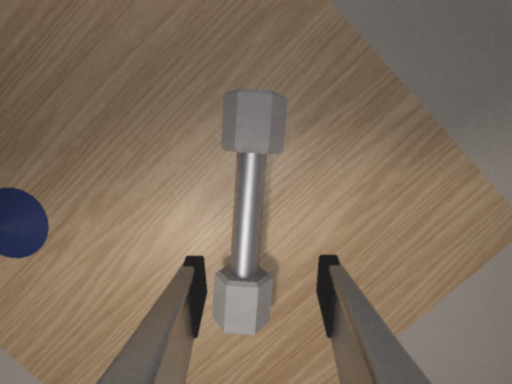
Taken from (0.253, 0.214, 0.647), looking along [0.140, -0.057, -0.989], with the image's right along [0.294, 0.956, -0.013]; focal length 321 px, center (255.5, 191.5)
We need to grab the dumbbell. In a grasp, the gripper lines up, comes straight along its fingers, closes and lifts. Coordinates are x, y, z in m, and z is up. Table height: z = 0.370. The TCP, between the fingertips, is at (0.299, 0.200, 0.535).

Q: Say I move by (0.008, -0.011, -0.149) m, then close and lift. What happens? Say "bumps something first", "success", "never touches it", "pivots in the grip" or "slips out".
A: success

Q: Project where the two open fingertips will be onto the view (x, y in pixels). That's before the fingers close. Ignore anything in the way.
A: (226, 214) and (275, 214)

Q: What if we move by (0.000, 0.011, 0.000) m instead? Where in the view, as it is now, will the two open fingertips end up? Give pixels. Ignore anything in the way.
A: (233, 267) and (345, 266)

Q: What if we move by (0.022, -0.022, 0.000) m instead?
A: (169, 342) and (276, 342)

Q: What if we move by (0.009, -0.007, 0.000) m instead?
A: (197, 301) and (307, 301)

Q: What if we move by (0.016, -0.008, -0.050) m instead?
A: (217, 268) and (294, 267)

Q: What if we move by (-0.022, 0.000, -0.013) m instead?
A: (194, 210) and (297, 209)

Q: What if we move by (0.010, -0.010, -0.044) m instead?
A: (208, 262) and (288, 262)

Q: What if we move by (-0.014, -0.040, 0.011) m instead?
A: (74, 282) and (195, 281)

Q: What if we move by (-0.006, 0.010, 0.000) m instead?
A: (227, 252) and (340, 252)
